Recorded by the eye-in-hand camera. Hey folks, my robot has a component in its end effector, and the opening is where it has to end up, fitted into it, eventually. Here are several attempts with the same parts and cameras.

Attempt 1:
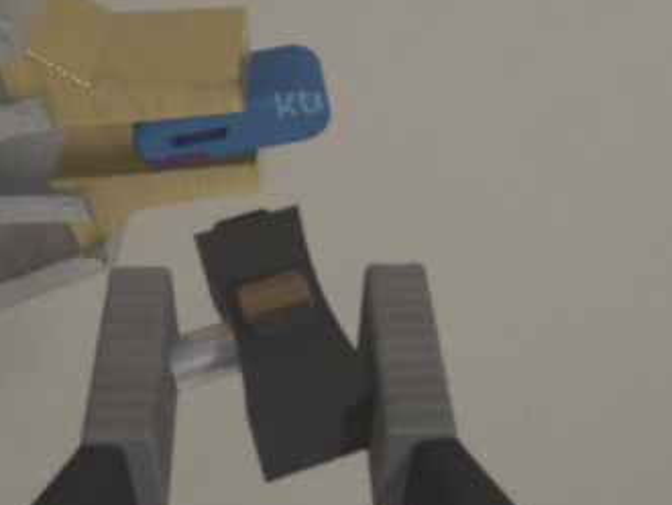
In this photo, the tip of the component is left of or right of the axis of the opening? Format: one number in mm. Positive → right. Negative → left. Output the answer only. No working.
6.5
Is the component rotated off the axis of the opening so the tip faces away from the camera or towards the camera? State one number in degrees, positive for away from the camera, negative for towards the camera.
2
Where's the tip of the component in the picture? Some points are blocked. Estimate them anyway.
(240, 217)
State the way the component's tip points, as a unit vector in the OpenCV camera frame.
[-0.28, -0.61, 0.74]

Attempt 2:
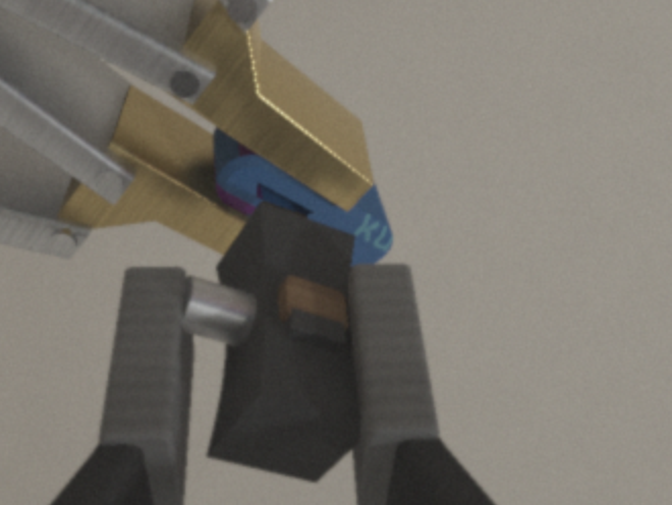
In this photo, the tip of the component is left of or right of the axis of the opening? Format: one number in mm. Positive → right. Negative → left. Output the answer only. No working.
0.0
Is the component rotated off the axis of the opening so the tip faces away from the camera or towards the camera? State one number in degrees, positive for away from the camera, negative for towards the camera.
-7
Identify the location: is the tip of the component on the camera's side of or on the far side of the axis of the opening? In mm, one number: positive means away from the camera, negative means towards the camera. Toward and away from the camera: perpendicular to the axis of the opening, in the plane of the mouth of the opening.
-3.5
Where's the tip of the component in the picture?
(283, 210)
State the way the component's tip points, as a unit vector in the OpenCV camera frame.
[-0.03, -0.67, 0.74]

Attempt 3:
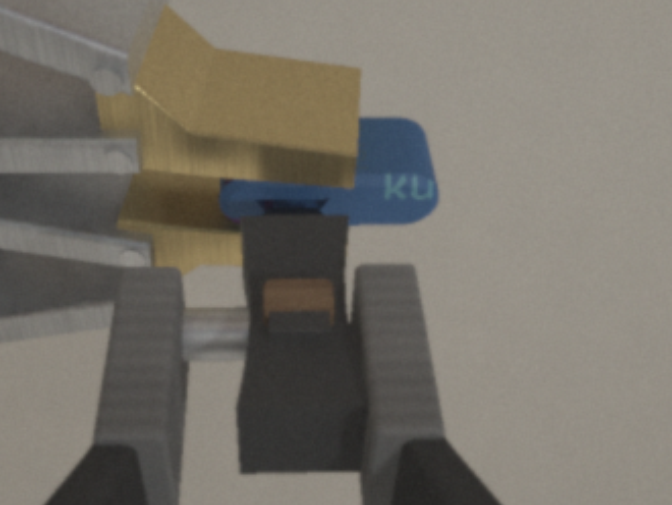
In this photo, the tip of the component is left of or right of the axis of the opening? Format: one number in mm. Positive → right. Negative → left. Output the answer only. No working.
0.0
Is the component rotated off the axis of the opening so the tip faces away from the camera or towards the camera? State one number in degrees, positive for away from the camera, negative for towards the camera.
0
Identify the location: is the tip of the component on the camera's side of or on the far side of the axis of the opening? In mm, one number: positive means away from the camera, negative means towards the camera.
0.0
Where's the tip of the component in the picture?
(292, 210)
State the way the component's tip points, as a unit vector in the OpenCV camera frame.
[-0.03, -0.67, 0.74]

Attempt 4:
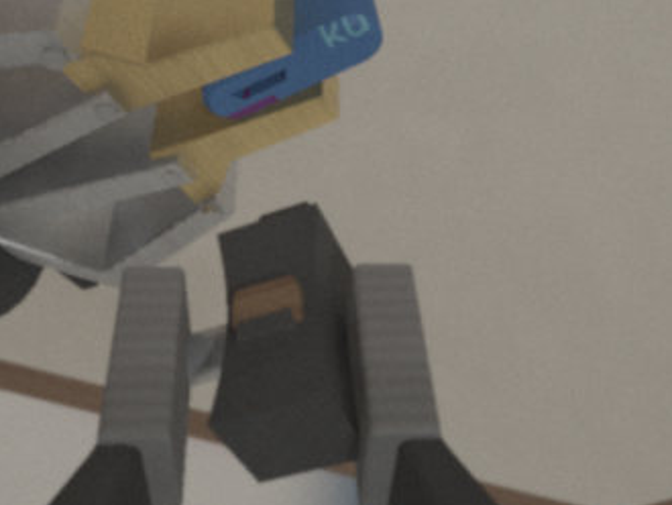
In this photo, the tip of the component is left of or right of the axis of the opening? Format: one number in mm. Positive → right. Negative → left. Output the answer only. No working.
2.0
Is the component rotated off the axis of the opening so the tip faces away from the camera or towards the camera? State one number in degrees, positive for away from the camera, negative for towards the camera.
6
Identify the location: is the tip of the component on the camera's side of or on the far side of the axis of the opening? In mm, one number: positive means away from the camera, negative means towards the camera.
0.3
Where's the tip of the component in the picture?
(284, 210)
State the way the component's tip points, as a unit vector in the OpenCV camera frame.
[-0.03, -0.67, 0.74]

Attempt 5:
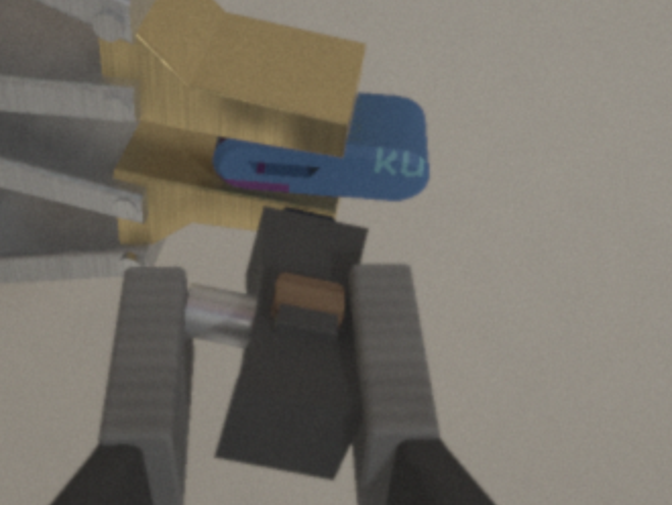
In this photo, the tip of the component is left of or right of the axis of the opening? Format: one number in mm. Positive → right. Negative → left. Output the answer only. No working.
4.9
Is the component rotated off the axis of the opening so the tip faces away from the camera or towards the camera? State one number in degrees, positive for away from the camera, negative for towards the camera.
2
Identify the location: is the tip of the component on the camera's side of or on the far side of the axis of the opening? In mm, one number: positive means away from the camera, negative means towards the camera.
3.4
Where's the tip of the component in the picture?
(308, 214)
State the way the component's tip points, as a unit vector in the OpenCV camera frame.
[0.08, -0.64, 0.77]

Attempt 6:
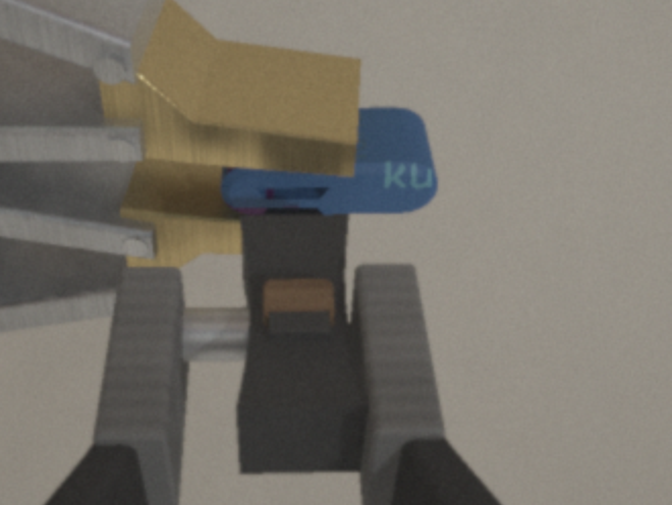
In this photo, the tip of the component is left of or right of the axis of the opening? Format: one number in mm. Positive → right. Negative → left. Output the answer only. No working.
-0.2
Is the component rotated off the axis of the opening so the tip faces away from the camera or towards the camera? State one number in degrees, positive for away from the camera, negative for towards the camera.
0
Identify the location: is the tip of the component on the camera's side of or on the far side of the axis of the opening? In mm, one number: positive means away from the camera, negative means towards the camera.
0.1
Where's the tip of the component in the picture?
(292, 210)
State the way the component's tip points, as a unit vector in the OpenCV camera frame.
[-0.03, -0.67, 0.74]
